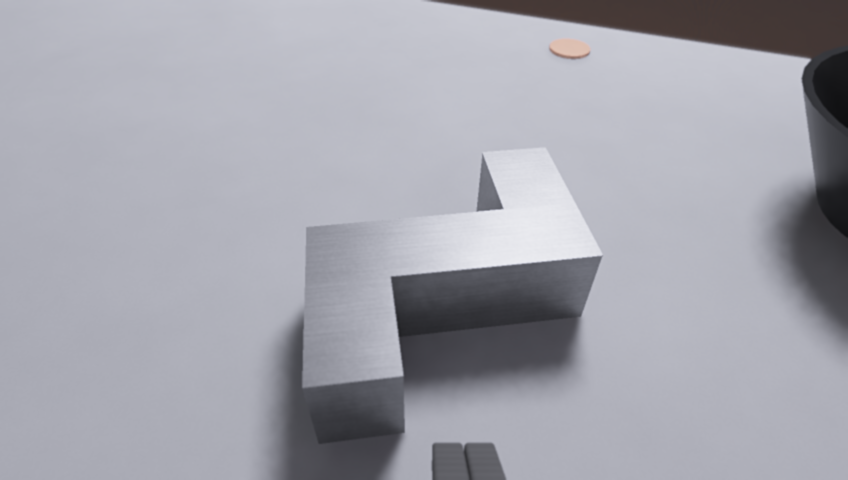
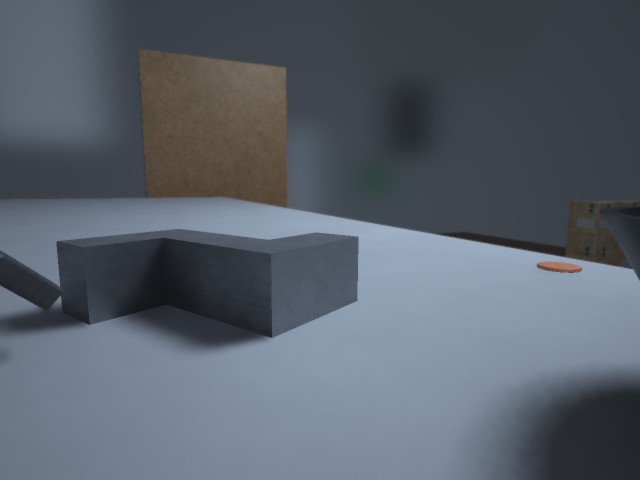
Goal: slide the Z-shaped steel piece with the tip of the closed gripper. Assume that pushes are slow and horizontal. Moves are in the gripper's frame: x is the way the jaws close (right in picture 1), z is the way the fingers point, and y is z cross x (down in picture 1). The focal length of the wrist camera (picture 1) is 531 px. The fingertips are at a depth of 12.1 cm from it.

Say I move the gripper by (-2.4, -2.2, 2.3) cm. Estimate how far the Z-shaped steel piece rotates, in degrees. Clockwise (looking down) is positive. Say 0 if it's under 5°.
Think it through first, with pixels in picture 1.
The push goes from (463, 457) to (369, 339).
In picture 1, it goes mostly up.
The center of mass is at (449, 273). Projected to the push's height, it's at (449, 268).
The push's line passes left of the center of mass.
Pushing up, left of the center of mass, turns it clockwise.
Answer: 19
